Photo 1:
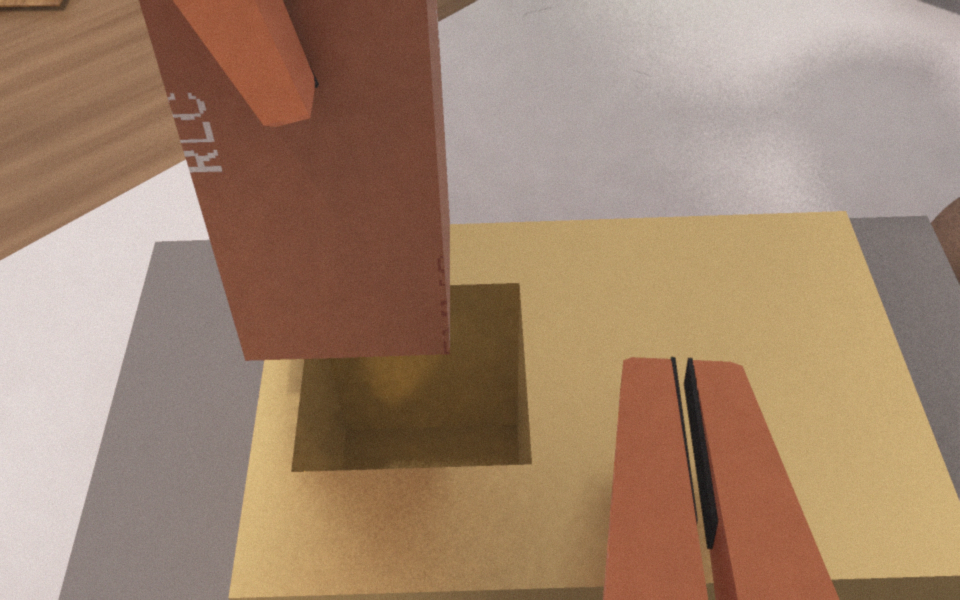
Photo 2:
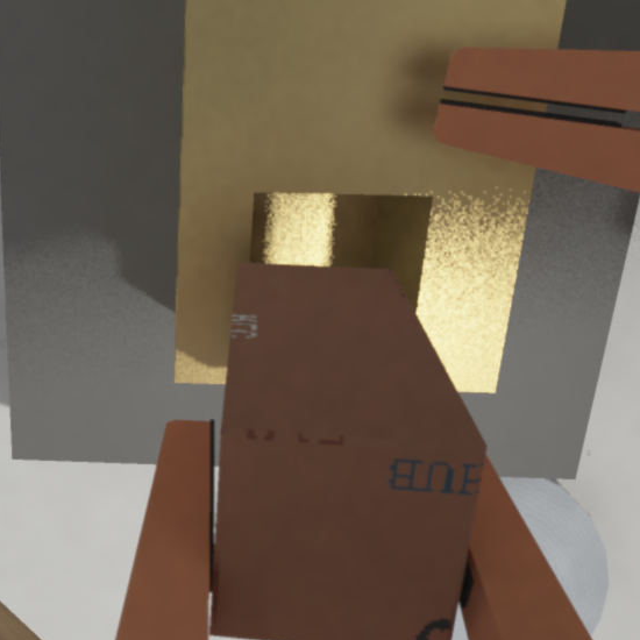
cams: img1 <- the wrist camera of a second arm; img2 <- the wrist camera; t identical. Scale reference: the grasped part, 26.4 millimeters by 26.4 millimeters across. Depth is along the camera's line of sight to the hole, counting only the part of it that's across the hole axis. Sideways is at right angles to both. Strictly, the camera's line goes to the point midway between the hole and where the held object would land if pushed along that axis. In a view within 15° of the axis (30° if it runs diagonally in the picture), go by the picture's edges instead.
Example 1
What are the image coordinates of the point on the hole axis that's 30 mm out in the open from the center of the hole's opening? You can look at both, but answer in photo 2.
[366, 332]

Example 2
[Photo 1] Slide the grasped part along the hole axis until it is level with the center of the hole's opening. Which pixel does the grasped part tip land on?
[364, 339]

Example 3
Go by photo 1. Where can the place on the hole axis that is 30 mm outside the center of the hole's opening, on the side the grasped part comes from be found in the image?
[395, 223]

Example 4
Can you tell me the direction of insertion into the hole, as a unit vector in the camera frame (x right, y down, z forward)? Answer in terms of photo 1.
[0.03, 0.65, 0.76]

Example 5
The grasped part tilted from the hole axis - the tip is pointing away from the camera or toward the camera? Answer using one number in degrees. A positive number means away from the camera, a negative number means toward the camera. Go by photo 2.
3

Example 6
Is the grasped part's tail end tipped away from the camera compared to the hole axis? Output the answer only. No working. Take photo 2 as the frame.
No

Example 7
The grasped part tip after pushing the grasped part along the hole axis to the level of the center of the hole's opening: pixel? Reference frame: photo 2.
[299, 316]

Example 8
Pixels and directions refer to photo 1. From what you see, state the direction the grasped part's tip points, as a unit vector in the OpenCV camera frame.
[0.03, 0.71, 0.70]

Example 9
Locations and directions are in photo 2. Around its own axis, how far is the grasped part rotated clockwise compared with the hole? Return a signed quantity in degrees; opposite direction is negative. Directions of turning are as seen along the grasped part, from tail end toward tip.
0

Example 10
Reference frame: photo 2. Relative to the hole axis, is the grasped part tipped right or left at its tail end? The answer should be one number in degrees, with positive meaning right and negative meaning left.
-4

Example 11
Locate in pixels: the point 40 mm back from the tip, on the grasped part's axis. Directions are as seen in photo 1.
[313, 28]

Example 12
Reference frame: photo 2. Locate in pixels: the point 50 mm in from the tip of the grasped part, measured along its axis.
[326, 465]

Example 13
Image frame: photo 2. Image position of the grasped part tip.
[307, 336]

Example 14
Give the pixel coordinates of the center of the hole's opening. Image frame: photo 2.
[334, 279]

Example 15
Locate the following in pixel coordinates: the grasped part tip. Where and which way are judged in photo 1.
[355, 290]

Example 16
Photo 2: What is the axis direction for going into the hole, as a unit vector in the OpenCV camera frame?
[0.05, -0.37, 0.93]

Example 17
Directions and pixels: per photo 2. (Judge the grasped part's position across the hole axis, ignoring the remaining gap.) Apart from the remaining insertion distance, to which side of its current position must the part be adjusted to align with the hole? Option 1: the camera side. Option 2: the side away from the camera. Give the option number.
1

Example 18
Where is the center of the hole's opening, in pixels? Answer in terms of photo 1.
[413, 370]

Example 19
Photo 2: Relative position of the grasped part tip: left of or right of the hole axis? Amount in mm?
Left, 8.8 mm

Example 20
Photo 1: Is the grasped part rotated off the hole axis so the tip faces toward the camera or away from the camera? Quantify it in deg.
Toward, 5°

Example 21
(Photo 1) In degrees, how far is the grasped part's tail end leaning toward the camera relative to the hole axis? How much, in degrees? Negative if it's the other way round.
-5
